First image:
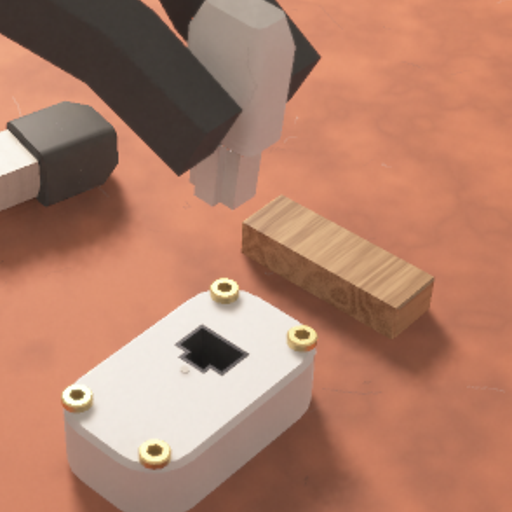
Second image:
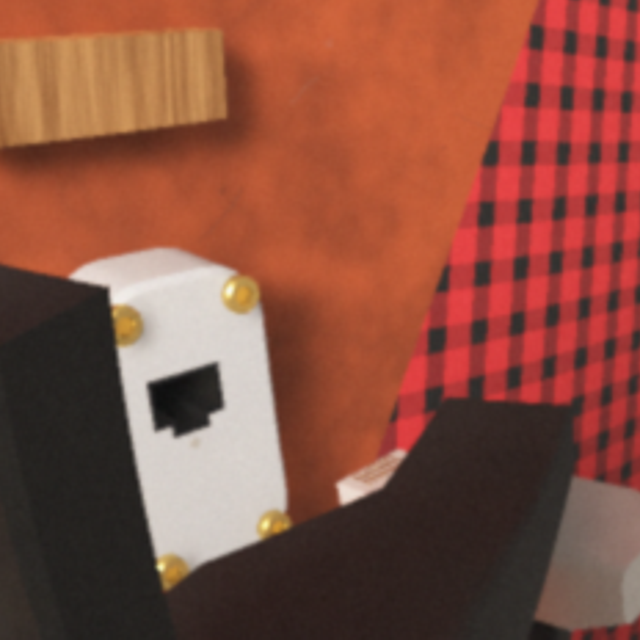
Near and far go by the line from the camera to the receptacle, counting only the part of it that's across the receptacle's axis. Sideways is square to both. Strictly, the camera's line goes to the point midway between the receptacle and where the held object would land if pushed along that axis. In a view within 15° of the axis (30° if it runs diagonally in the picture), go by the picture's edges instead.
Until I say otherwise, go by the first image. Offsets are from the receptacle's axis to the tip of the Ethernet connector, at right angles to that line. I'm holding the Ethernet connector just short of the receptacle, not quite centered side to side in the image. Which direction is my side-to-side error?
Rightward.
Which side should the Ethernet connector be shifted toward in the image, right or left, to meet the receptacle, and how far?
Left, 1 mm
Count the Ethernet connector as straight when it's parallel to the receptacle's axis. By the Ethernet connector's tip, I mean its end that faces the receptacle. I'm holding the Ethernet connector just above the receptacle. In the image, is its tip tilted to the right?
No
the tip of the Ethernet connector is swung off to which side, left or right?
left
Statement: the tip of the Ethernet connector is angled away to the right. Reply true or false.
false
